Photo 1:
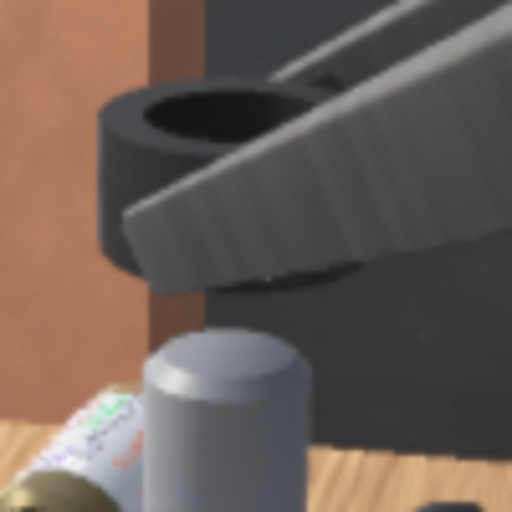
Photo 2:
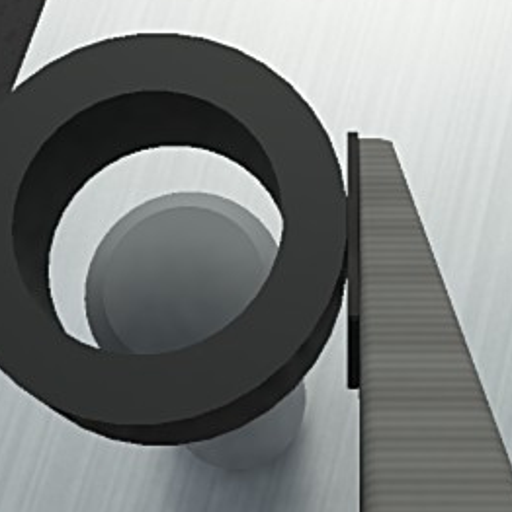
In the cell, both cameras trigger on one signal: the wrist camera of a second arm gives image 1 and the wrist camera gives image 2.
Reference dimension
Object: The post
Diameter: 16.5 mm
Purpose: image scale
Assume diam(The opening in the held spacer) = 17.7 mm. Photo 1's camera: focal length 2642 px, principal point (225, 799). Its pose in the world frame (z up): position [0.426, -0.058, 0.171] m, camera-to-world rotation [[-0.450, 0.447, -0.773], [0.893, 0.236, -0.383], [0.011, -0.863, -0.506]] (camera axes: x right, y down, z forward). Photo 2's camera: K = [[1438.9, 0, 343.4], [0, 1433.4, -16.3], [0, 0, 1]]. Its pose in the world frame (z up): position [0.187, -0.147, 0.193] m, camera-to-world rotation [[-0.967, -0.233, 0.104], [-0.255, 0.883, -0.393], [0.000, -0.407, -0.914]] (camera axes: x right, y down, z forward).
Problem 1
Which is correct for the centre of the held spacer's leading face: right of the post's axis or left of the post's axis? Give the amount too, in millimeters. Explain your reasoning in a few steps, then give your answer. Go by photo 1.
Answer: Leading end at (235, 248), post at (228, 353)
Gap along the axis ≈ 10.6 mm
Pushed straight on, it lands at (233, 353)
Its miss has a component of 5.7 px right
Scale that way ≈ 10.21 px/mm
Offset = 5.7 / 10.21 = 0.6 mm
Answer: 0.6 mm right
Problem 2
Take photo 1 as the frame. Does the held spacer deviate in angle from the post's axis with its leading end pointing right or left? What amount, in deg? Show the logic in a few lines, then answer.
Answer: Leading end at (235, 248)
10 mm back along its center line: (237, 145)
If it were straight, that would be at (236, 145)
The difference has a component of 0.6 px right
At about 10.64 px/mm, that's 0.6 / 10.64 = 0.1 mm
Its top leans asin(0.1 / 10) = 1° that way, so its leading end points left
Answer: 1° left
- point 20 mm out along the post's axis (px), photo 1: (230, 152)
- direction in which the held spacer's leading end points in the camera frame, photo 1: [-0.02, 0.86, 0.51]
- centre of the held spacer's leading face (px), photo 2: (169, 261)
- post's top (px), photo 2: (183, 284)
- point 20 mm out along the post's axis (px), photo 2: (153, 221)
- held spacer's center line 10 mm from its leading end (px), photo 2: (152, 228)
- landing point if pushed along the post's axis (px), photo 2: (184, 291)
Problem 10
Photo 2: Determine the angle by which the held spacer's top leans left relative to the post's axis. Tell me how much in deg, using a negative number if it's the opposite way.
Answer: 0
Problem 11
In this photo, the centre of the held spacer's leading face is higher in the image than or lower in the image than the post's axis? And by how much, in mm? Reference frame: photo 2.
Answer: 0.6 mm lower
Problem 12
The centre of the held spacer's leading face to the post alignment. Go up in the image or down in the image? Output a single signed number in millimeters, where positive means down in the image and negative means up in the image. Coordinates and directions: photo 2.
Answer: -0.6
